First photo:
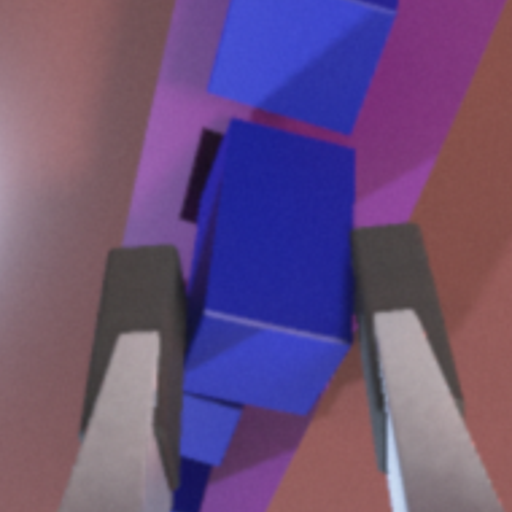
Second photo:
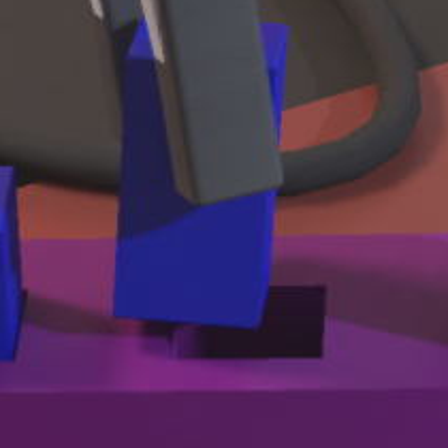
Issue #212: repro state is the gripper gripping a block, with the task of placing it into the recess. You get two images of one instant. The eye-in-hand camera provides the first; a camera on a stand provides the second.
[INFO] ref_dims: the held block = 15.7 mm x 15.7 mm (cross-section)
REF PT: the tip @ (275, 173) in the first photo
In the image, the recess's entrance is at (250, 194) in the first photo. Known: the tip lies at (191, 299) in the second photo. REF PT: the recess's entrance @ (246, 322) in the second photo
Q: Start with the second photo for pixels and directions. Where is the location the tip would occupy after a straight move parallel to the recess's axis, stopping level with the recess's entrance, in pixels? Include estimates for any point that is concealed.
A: (192, 313)
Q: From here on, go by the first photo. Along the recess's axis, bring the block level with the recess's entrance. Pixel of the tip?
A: (278, 165)
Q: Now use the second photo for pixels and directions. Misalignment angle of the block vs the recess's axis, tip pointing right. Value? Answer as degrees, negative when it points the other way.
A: -5
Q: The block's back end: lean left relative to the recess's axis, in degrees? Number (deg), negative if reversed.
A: -5
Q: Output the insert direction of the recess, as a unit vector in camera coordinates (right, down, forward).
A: [0.09, 0.84, 0.53]
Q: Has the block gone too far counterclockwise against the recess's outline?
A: No
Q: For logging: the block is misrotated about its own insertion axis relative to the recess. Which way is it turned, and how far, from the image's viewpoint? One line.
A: clockwise 3 degrees
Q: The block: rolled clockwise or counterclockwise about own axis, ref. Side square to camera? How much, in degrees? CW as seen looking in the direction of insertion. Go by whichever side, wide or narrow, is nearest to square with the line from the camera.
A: clockwise, 4°
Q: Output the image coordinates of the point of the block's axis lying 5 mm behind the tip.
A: (194, 256)
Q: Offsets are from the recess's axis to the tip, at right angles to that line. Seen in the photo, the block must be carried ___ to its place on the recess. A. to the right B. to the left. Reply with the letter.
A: A
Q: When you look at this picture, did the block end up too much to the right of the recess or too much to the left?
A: left
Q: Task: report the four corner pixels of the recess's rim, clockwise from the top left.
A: (173, 287), (326, 285), (322, 358), (165, 360)
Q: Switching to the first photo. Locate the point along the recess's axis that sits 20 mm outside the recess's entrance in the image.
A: (218, 302)
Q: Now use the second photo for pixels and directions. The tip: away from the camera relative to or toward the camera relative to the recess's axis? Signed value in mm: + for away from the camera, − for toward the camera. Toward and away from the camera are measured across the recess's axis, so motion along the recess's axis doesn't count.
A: 2.6
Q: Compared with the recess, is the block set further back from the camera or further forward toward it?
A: Further back
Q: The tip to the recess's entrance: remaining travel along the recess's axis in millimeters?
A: 1.7 mm
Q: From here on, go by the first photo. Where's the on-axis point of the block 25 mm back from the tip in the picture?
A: (262, 336)
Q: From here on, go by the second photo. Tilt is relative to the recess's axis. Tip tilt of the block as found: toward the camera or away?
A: As found, the tip is tilted 7° toward the camera.
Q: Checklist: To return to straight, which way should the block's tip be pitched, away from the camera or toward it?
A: The tip should be pitched 7° away from the camera.
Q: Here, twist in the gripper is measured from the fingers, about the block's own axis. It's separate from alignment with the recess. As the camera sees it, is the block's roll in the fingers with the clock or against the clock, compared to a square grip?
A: with the clock
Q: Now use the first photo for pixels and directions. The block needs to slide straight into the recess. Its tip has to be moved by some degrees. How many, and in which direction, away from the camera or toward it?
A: 5 degrees, away from the camera.
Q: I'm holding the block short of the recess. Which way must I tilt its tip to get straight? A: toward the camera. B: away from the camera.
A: B
